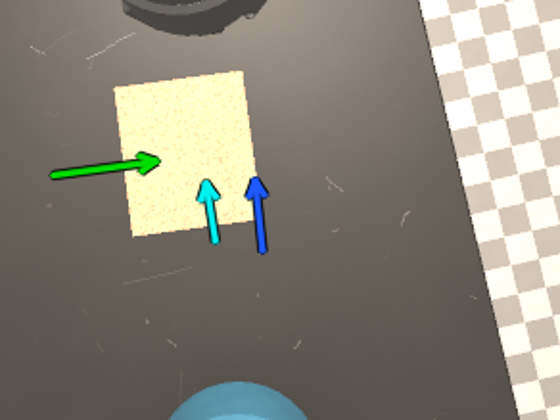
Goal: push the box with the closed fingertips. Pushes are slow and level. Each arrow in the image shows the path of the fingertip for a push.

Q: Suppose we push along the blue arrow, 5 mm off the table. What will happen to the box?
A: It slides, and turns counterclockwise by about 10° (seen from above).
